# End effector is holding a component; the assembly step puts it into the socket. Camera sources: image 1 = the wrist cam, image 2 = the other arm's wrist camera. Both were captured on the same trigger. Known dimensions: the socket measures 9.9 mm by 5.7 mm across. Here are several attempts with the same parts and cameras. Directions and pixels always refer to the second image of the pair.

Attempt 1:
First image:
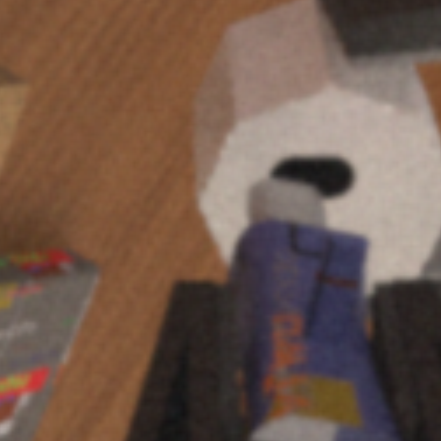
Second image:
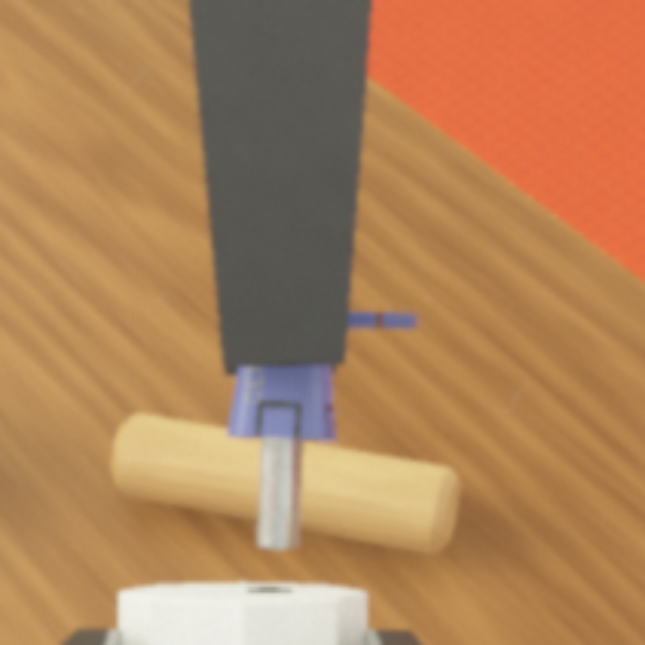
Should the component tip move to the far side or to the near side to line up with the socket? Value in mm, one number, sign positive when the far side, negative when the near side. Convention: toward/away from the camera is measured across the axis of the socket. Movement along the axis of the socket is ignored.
-3.6
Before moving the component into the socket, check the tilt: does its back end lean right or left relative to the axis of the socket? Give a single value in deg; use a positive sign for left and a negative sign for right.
-2
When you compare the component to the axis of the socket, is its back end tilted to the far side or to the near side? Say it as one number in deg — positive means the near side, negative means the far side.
0
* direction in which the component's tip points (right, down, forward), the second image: [-0.04, 0.99, 0.15]

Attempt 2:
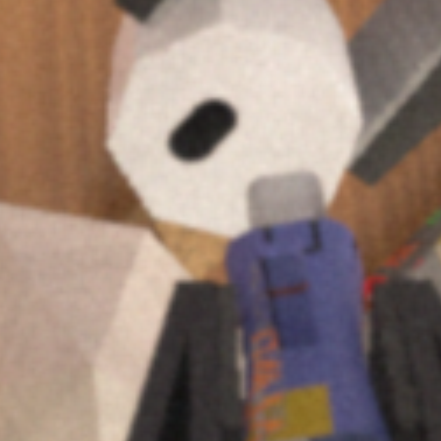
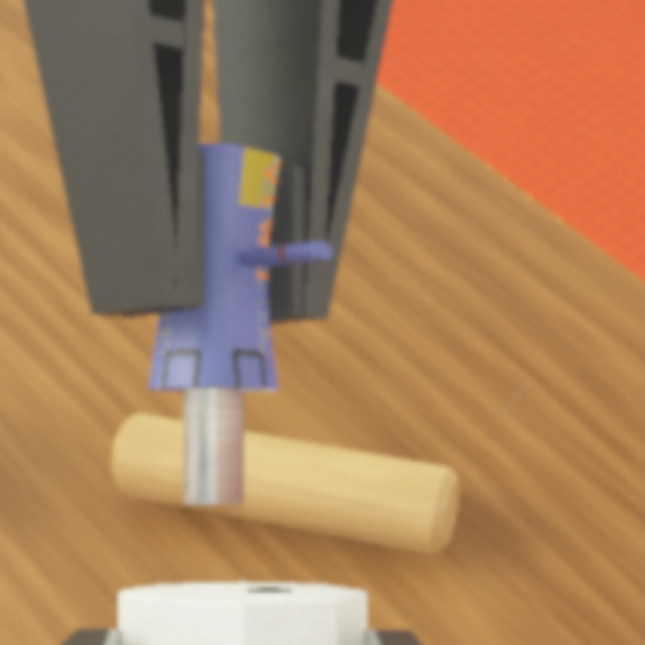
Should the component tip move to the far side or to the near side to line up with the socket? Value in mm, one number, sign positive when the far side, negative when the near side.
5.6
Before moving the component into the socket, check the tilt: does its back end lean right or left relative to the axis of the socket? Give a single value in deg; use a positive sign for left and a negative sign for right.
0
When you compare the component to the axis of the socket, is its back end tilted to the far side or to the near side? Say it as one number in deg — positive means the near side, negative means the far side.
0
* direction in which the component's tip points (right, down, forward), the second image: [0.00, 0.99, 0.15]

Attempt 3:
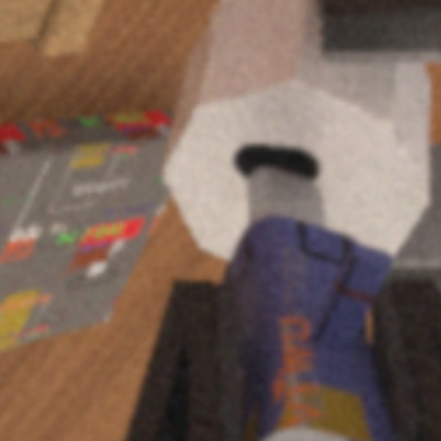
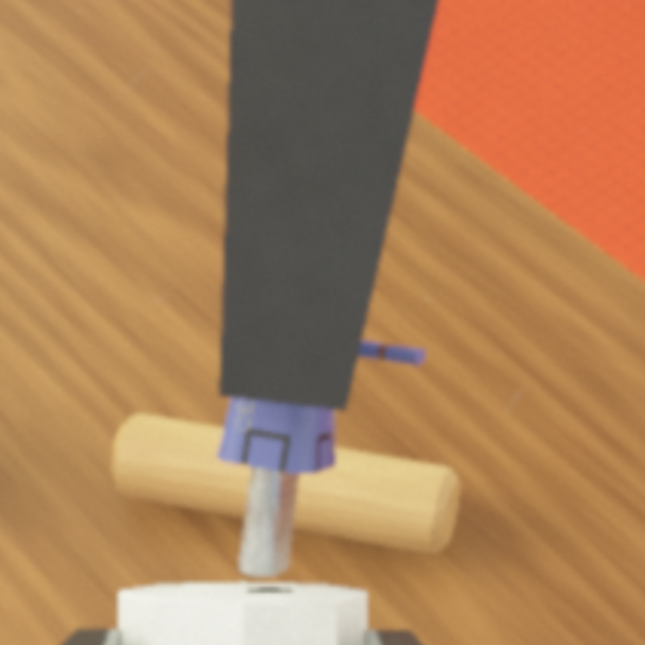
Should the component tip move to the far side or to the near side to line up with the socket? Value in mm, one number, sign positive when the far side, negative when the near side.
1.1
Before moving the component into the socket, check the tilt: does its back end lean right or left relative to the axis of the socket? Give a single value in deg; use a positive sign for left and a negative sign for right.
-7
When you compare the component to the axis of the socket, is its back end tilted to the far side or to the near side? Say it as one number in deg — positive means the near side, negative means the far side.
10
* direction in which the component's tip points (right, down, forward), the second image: [-0.11, 0.94, 0.32]
